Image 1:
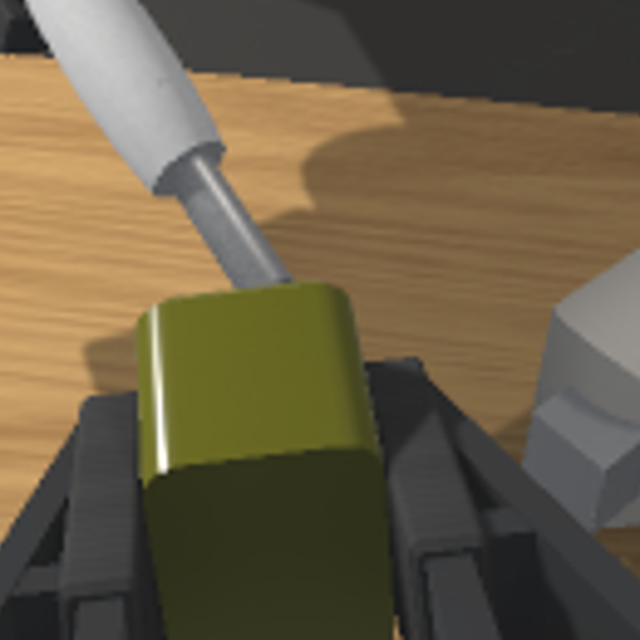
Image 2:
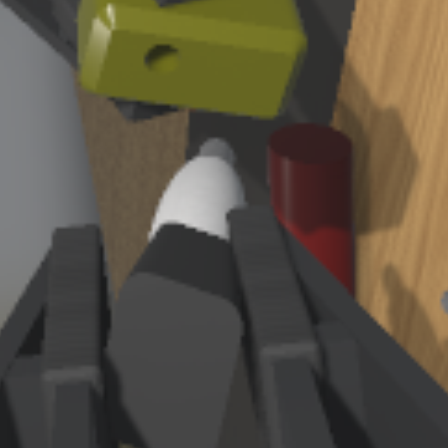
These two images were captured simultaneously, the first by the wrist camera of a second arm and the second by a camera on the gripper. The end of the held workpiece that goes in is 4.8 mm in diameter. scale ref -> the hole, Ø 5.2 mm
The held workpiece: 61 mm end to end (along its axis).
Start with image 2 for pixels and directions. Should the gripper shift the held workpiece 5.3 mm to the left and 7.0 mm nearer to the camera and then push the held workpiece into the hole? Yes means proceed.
No. Swing the held workpiece's tail end 8° to the right and 31° further from the camera, pivoting on its tip. Then make that move, and guide it straight in.
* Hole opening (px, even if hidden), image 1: [224, 364]
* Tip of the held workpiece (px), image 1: [271, 295]
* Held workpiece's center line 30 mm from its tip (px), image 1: [108, 45]
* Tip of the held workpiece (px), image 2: [216, 156]
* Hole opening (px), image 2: [162, 58]
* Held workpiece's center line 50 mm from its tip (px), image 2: [180, 312]
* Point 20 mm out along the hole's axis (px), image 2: [178, 168]
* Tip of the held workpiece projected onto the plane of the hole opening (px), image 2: [204, 90]
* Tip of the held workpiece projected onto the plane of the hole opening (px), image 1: [288, 418]
